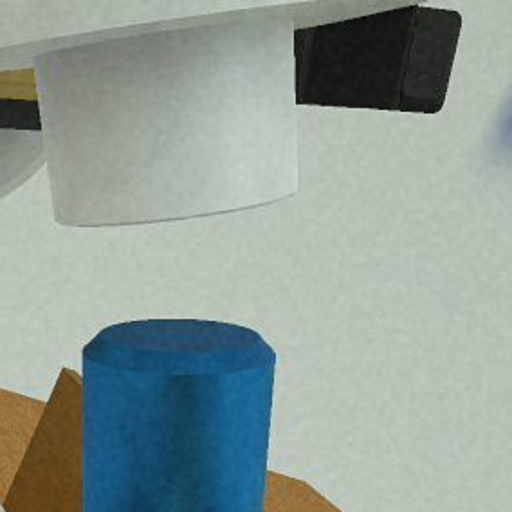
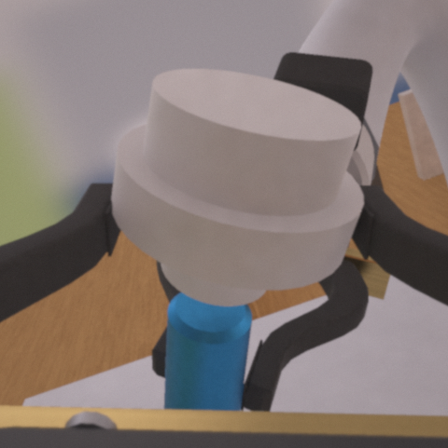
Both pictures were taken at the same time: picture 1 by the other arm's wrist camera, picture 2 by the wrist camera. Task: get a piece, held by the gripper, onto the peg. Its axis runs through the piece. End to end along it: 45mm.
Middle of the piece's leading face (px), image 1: (173, 206)
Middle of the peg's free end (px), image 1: (178, 334)
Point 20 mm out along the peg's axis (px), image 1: (186, 148)
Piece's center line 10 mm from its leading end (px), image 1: (166, 108)
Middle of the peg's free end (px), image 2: (210, 306)
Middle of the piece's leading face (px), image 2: (214, 269)
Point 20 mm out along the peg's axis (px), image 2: (215, 243)
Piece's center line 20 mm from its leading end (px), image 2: (231, 200)
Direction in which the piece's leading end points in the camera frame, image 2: [-0.17, 0.89, 0.42]
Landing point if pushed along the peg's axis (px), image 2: (211, 313)
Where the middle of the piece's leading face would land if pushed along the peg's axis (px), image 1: (169, 330)

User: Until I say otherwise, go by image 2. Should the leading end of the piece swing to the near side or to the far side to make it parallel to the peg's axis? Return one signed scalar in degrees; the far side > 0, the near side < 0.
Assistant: -0.8

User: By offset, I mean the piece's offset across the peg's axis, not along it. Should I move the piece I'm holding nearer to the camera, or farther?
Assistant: I should move it farther.

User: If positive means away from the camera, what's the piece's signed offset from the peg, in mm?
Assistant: -2.5 mm

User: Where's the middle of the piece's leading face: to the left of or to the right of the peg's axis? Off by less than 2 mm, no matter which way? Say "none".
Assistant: none

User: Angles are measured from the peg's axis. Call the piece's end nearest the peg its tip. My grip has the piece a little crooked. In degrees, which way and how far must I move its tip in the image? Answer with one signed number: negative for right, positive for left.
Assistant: -7.2°

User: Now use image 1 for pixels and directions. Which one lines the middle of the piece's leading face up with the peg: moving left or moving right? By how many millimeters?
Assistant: Right, 1.1 mm
